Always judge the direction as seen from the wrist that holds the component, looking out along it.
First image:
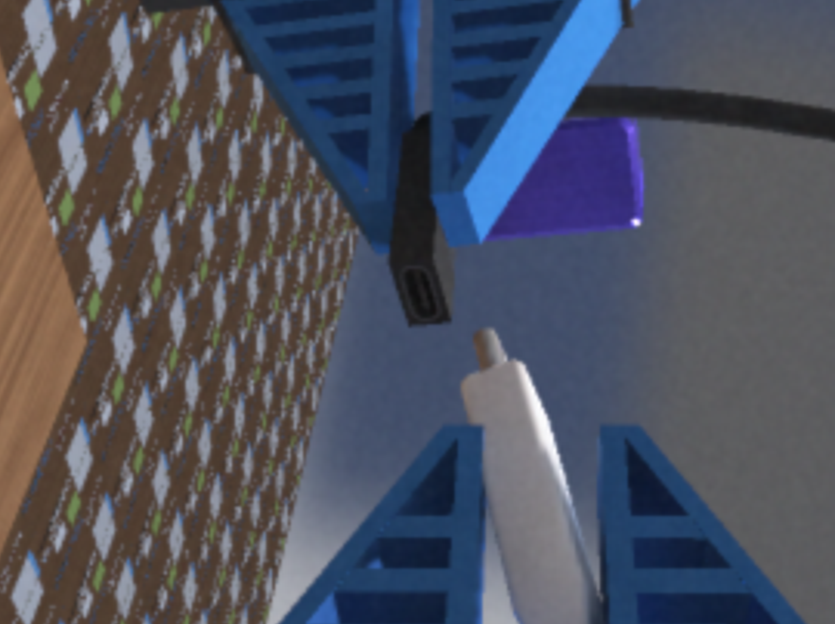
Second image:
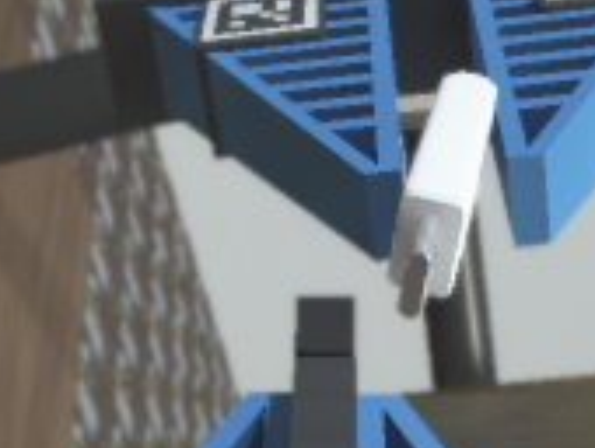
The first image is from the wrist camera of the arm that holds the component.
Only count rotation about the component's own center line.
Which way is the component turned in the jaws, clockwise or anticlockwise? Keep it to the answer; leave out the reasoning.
anticlockwise
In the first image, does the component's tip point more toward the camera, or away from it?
away
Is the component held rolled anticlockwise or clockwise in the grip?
anticlockwise
